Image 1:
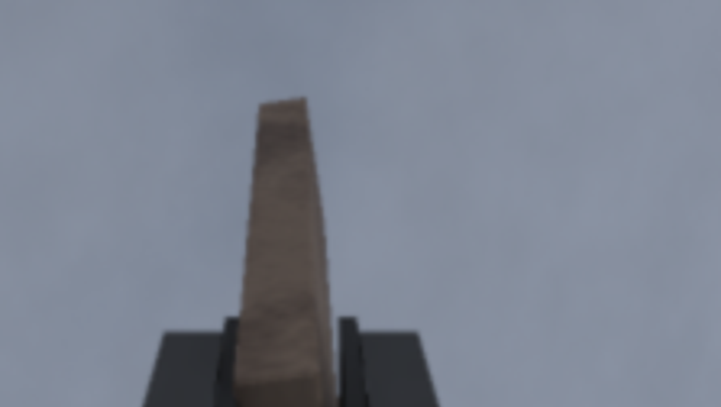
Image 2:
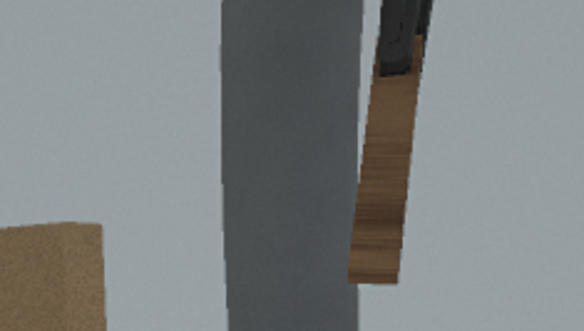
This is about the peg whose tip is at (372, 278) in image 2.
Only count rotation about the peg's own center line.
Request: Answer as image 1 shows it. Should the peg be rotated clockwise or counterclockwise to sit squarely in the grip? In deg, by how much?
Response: clockwise, 8°
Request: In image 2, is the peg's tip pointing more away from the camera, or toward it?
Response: toward
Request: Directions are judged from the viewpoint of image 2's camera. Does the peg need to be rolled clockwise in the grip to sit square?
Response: no
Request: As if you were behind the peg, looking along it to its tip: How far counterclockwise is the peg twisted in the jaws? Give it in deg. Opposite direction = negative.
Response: +8
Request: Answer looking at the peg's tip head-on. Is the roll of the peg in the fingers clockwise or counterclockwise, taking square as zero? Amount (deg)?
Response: clockwise, 8°
